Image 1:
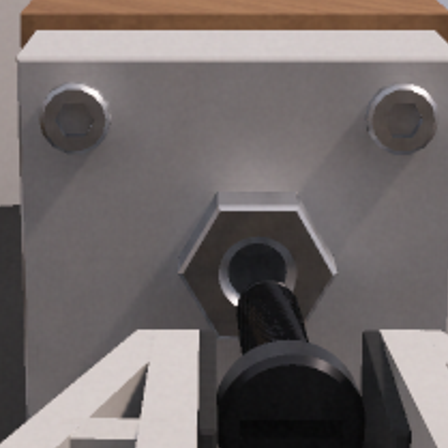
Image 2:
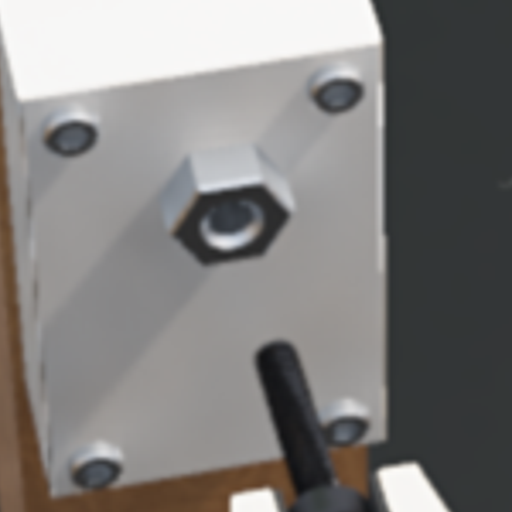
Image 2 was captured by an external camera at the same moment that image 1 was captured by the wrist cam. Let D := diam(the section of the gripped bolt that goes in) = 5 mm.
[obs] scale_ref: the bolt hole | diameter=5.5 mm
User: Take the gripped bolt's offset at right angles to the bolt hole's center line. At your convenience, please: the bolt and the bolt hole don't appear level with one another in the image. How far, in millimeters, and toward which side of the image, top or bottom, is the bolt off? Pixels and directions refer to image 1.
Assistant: Toward the top, 3.9 mm

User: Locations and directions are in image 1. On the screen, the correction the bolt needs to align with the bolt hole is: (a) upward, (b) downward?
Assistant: (b) downward
